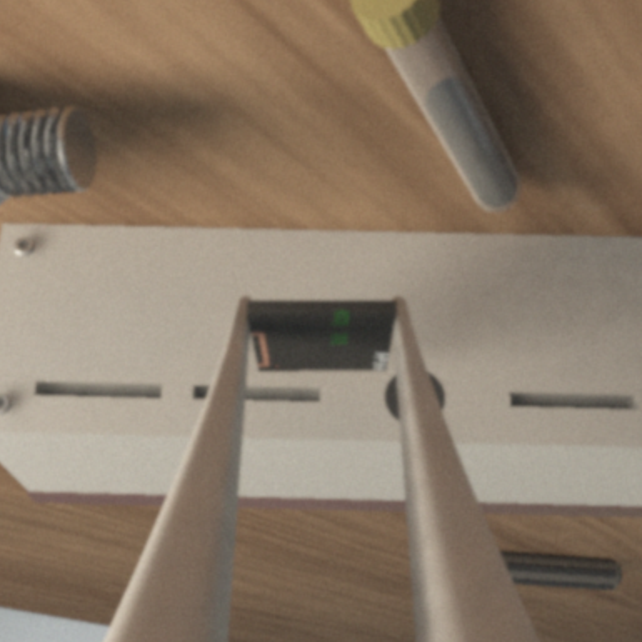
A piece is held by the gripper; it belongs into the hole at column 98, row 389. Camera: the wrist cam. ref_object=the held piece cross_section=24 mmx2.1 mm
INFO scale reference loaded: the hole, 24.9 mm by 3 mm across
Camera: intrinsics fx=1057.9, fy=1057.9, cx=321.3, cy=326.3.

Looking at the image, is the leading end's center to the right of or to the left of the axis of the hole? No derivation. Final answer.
right
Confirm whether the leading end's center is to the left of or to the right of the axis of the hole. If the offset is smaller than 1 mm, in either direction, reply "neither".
right
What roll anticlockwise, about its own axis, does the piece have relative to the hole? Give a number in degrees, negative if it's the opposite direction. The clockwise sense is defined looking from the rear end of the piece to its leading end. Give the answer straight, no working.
1
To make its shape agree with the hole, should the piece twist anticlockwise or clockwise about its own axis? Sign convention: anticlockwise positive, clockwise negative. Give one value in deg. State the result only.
-1
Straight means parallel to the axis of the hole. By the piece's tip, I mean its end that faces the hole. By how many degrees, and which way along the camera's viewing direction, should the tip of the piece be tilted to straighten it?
3° toward the camera
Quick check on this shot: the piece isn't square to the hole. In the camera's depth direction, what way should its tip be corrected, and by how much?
Toward the camera, 3°
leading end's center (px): [322, 366]
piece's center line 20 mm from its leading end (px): [321, 331]
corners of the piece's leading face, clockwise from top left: [258, 361], [386, 360], [386, 371], [258, 371]
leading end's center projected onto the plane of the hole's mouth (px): [322, 383]
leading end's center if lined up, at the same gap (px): [88, 372]
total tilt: 4°
